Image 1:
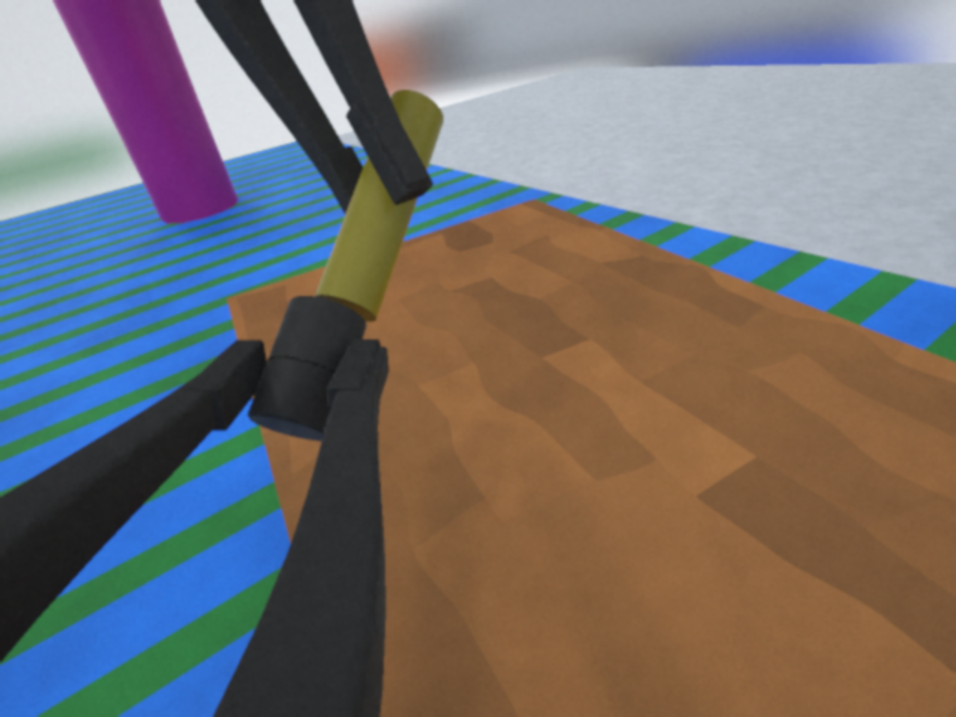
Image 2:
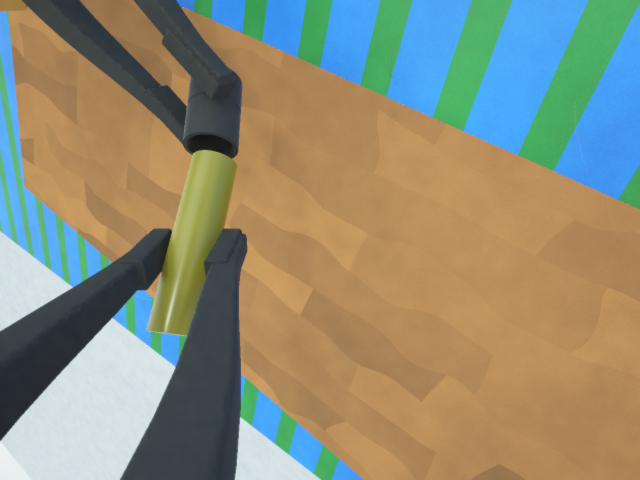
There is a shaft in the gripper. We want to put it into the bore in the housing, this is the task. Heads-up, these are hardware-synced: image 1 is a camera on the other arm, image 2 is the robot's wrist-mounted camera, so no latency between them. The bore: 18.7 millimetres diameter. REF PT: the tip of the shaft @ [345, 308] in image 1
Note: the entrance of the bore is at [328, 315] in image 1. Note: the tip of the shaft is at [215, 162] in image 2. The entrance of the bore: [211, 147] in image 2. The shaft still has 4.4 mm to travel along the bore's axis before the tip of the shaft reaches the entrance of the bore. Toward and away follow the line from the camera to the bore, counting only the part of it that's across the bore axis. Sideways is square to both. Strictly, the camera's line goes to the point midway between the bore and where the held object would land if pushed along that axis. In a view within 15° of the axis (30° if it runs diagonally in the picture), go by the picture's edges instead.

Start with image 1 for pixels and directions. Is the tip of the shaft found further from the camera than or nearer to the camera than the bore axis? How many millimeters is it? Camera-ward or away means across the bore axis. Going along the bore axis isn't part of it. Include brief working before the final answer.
Image 1: tip at [345, 308], bore at [328, 315]
Image 2: tip at [215, 162], bore at [211, 147]
Let g be the gap along the axis, d the offset away from image 1's camera, and s the offset to the right in image 1
s ≈ 3.9 mm
In image 1 it looks 3.4 mm out along the axis: 0.93 g - 0.37 d + 0.01 s = 3.4
In image 2 it looks 2.1 mm across the axis (right is positive): 1.0 d + 0.07 s = 2.1
Solving: g = 4.3 mm, d = 1.8 mm
Answer: 1.8 mm further
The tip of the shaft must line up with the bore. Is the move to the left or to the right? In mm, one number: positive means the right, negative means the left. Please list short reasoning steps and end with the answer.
Tip at [345, 308], bore at [328, 315]
Gap along the axis ≈ 4.4 mm
Pushed straight in, it lands at [341, 322]
Its miss has a component of 14.4 px to the right
Scale that way ≈ 3.67 px/mm
Offset = 14.4 / 3.67 = 3.9 mm
Answer: -3.9
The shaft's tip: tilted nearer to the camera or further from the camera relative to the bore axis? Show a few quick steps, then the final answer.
Tip at [345, 308]
50 mm back along its center line: [397, 163]
If it were straight, that would be at [390, 173]
The difference has a component of 13.0 px nearer to the camera
At about 2.01 px/mm, that's 13.0 / 2.01 = 6.5 mm
Its rear end leans asin(6.5 / 50) = 7° that way, so its tip points further from the camera
Answer: further
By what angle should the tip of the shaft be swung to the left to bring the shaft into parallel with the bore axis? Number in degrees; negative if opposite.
-1
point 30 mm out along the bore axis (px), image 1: [358, 227]
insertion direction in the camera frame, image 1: [-0.20, 0.91, -0.37]
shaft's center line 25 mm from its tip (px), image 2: [201, 218]
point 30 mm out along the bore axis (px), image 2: [204, 216]
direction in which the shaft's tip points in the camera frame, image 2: [0.12, -0.94, 0.31]
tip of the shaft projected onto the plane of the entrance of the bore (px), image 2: [215, 153]
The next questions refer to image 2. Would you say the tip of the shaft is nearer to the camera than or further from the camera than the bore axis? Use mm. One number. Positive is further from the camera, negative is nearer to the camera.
+3.8
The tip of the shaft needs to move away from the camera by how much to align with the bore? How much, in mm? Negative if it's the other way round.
-3.8
